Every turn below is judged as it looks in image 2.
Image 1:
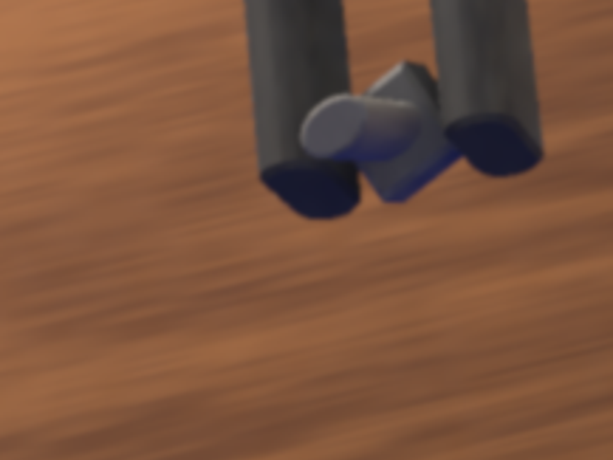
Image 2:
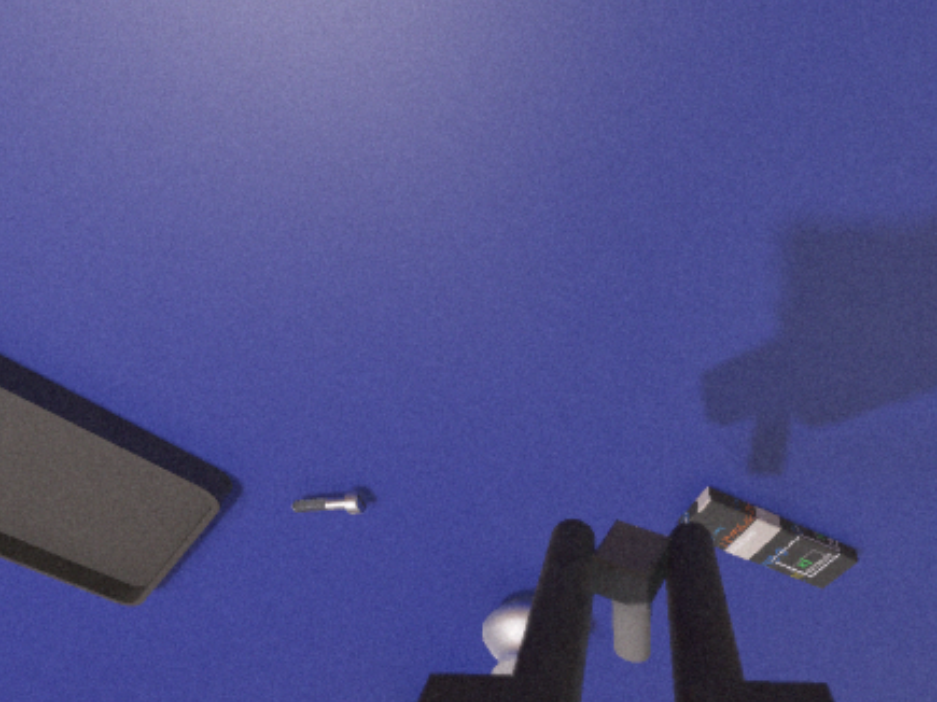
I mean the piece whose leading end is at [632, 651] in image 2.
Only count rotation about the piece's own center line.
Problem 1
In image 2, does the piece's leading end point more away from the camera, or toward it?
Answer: away
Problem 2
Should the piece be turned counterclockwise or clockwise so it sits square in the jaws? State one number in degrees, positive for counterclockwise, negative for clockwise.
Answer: 24
